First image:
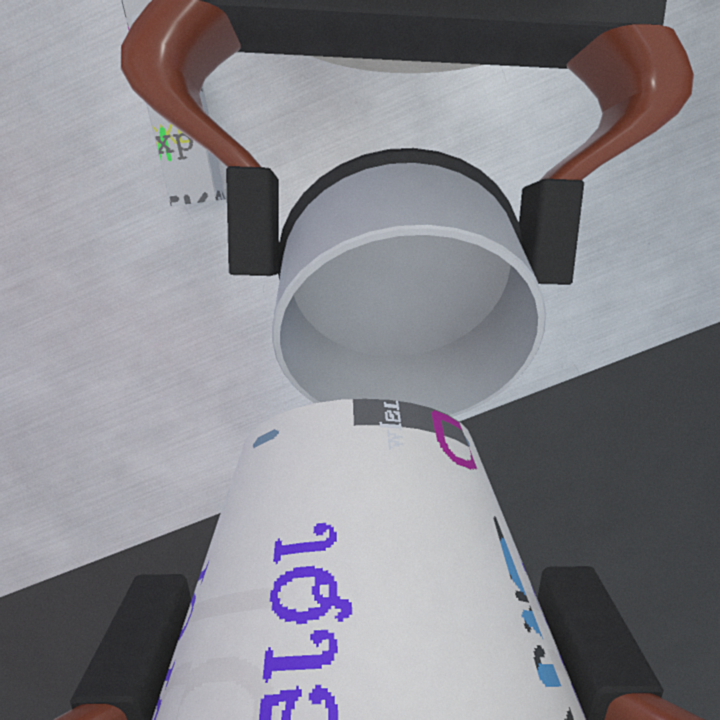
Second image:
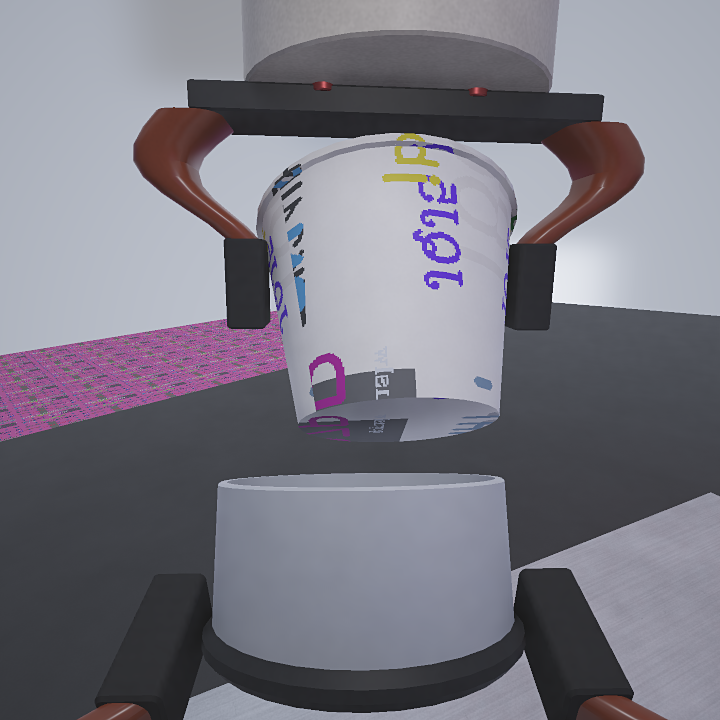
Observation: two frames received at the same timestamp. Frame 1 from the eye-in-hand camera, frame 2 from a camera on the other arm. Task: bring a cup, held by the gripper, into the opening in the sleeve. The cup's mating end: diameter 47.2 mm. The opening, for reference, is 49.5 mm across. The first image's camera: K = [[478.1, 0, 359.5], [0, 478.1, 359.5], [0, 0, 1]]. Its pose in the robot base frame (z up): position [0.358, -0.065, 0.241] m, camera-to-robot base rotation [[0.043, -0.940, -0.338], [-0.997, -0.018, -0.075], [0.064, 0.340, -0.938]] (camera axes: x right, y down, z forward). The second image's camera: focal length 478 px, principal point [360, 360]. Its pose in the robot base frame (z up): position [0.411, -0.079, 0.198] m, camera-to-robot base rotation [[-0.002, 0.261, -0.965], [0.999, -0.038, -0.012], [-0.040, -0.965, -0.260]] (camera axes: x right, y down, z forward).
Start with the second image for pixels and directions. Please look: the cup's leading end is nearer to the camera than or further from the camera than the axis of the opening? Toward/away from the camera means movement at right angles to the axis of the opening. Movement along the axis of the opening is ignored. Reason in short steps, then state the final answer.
The second image: leading end at [397, 424], opening at [361, 478]
The first image: leading end at [358, 455], opening at [407, 346]
Let g be the gap along the axis, d the offset away from the second image's camera, and s the offset to the right in the second image
s ≈ 8.0 mm
In the second image it looks 12.5 mm out along the axis: 1.0 g + 0.05 d = 12.5
In the first image it looks 21.4 mm out along the axis: 0.71 g + 0.69 d - 0.18 s = 21.4
Solving: g = 11.4 mm, d = 21.3 mm
Final answer: further
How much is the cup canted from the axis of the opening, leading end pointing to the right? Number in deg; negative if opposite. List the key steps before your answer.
Leading end at [397, 424]
50 mm back along its center line: [386, 244]
If it were straight, that would be at [391, 229]
The difference has a component of 5.6 px to the left
At about 3.75 px/mm, that's 5.6 / 3.75 = 1.5 mm
Its rear end leans asin(1.5 / 50) = 2° that way, so its leading end points to the right
Final answer: 2
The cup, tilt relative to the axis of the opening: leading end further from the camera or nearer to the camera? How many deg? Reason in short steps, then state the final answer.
Leading end at [397, 424]
50 mm back along its center line: [386, 244]
If it were straight, that would be at [391, 229]
The difference has a component of 12.7 px further from the camera
At about 1.66 px/mm, that's 12.7 / 1.66 = 7.7 mm
Its rear end leans asin(7.7 / 50) = 9° that way, so its leading end points nearer to the camera
Final answer: nearer, 9°
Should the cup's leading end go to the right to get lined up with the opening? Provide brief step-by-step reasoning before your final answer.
Leading end at [397, 424], opening at [361, 478]
Gap along the axis ≈ 11.5 mm
Pushed straight in, it lands at [399, 473]
Its miss has a component of 37.6 px to the right
Scale that way ≈ 4.71 px/mm
Offset = 37.6 / 4.71 = 8.0 mm
Final answer: no
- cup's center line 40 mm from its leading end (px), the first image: [365, 687]
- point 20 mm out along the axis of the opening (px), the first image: [418, 430]
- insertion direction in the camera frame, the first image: [-0.02, -0.72, 0.69]
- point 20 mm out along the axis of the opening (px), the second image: [359, 375]
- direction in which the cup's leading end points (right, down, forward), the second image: [0.04, 0.94, -0.34]
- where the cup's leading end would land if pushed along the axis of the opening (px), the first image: [357, 412]
